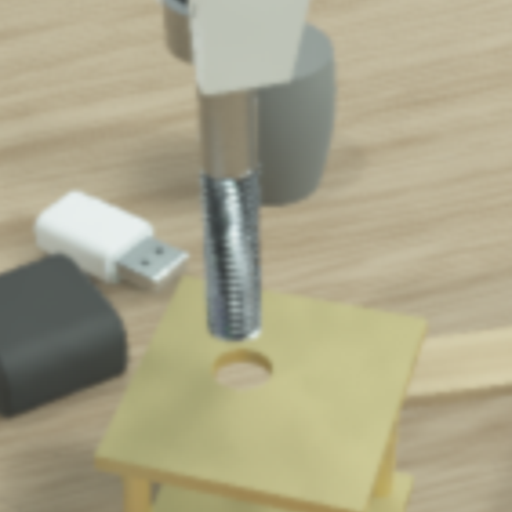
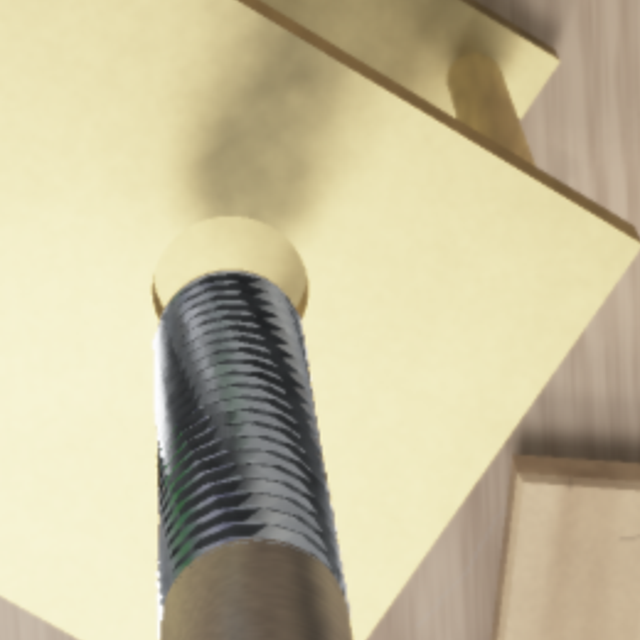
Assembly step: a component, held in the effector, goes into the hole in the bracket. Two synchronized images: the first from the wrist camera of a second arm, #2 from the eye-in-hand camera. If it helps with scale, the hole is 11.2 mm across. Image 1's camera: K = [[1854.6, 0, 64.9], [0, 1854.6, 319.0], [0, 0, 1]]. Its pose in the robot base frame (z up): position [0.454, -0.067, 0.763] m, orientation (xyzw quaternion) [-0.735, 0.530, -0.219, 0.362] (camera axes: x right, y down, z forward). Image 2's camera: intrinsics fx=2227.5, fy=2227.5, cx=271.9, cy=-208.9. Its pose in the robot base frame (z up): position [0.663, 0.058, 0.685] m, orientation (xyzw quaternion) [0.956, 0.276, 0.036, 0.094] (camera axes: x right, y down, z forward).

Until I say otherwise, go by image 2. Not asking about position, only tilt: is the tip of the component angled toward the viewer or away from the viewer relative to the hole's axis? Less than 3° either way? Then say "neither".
neither
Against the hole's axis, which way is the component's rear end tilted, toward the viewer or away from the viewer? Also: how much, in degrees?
toward, 1°
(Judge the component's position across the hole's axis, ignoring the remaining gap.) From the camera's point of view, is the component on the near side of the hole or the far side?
The near side.
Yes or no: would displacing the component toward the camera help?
No
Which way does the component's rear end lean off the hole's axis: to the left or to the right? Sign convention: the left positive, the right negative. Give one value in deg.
-2
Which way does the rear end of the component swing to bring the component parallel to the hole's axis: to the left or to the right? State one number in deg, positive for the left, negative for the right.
2
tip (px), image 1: x=234, y=327
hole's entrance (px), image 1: x=242, y=369
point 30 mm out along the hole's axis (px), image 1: x=242, y=238
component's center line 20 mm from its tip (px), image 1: x=231, y=235
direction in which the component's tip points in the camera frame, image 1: [0.08, 0.79, 0.61]
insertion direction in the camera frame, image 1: [0.06, 0.76, 0.64]
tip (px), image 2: x=229, y=335
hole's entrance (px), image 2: x=230, y=290
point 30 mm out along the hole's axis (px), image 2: x=229, y=508
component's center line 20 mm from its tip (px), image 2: x=242, y=484
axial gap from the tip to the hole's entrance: 10.4 mm
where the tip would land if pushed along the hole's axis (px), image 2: x=229, y=271
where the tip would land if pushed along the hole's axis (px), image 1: x=234, y=370
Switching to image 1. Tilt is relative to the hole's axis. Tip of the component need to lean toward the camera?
No
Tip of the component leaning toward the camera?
Yes
